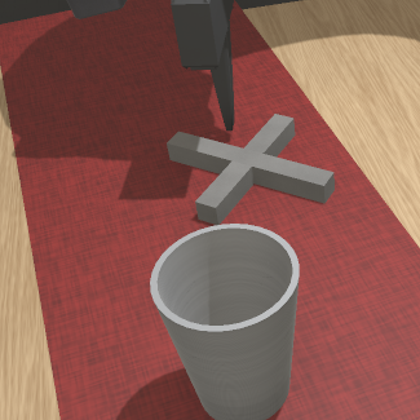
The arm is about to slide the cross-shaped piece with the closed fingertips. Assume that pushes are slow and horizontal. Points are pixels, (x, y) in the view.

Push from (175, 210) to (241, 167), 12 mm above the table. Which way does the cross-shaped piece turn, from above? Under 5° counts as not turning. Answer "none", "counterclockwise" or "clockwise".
counterclockwise
